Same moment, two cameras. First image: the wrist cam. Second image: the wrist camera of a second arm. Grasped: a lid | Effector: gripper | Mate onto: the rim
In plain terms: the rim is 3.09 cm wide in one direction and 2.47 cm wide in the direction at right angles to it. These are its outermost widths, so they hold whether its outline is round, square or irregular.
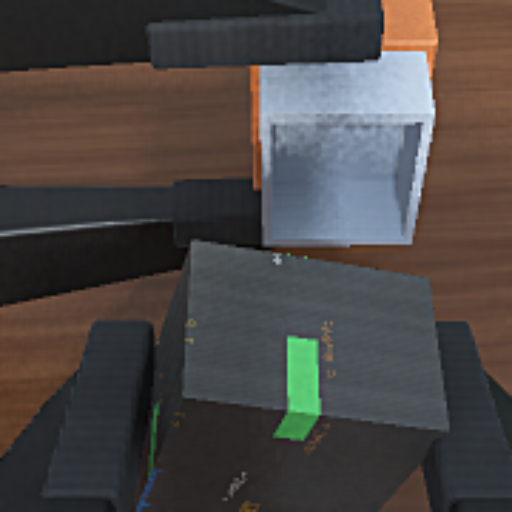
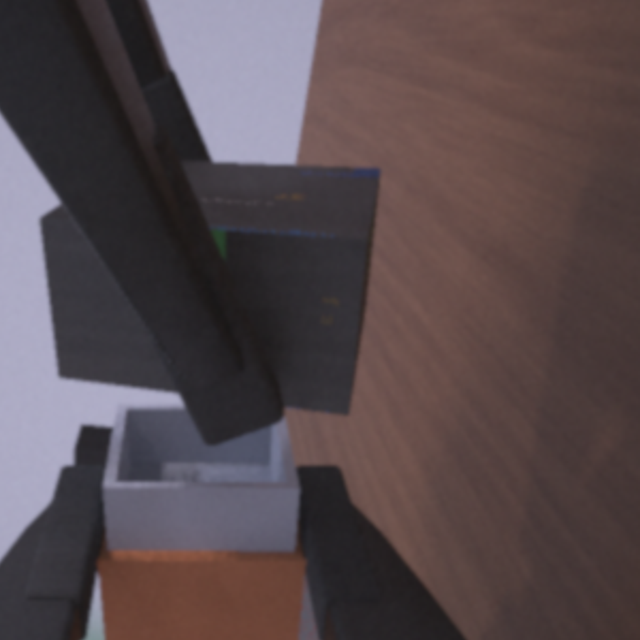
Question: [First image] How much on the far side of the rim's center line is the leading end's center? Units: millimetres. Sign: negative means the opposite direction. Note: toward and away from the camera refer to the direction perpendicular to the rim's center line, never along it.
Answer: 2.9
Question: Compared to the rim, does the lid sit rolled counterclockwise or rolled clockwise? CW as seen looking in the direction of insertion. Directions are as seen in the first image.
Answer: Clockwise
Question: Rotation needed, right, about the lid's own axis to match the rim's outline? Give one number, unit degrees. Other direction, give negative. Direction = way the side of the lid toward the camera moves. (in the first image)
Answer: -15.4
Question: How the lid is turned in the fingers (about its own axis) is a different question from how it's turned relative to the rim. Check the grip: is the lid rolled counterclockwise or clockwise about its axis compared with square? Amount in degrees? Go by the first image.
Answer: Clockwise, 15.4 degrees
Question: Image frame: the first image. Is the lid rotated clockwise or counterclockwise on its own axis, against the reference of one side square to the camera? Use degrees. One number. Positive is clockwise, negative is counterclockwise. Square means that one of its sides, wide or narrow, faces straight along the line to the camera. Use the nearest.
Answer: 15.6
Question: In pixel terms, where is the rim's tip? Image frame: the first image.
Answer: [341, 185]
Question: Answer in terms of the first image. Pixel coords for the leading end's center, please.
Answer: [274, 334]
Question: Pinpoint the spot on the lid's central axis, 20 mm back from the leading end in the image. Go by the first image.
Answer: [275, 469]
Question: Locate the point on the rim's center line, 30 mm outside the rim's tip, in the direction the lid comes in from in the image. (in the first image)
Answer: [352, 355]
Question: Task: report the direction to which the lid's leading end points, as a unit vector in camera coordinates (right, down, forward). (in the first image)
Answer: [0.00, -0.76, 0.65]
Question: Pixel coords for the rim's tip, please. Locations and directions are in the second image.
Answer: [200, 442]
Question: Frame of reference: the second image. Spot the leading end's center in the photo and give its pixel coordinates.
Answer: [224, 342]
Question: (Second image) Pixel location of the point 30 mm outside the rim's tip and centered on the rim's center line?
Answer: [199, 279]
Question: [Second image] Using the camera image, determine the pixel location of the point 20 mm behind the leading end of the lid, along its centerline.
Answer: [224, 204]
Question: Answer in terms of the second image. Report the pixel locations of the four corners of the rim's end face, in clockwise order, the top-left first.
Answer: [117, 404], [282, 404], [299, 488], [102, 487]
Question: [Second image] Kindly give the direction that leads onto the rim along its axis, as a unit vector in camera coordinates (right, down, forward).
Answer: [0.02, 0.88, 0.48]
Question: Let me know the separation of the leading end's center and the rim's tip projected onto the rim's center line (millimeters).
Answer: 24.7 mm
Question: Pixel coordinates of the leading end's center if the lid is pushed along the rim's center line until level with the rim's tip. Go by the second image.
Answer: [221, 480]
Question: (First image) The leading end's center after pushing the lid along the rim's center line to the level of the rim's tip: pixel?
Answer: [273, 199]
